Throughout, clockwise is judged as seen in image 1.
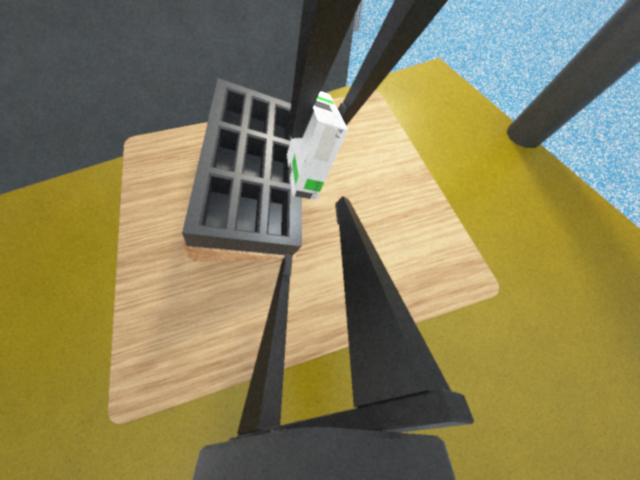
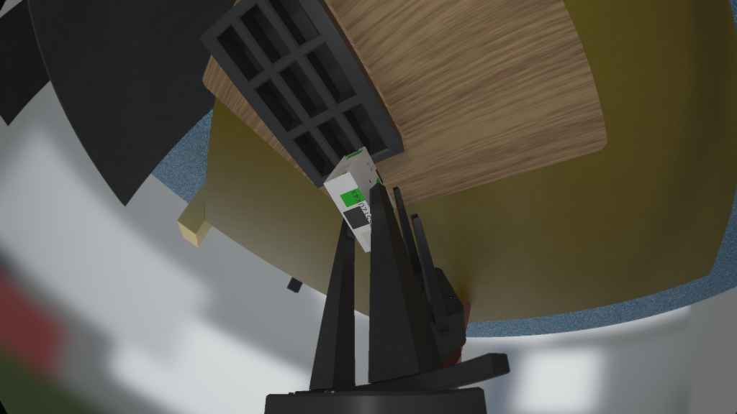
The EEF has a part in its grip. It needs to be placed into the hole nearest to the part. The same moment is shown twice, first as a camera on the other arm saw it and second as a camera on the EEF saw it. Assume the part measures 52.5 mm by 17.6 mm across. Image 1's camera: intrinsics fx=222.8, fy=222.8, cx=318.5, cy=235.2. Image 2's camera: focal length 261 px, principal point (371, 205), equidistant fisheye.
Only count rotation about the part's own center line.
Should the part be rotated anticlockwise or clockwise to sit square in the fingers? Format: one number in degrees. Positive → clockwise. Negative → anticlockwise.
-25
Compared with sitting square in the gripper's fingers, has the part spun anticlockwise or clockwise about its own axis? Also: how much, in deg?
25° clockwise
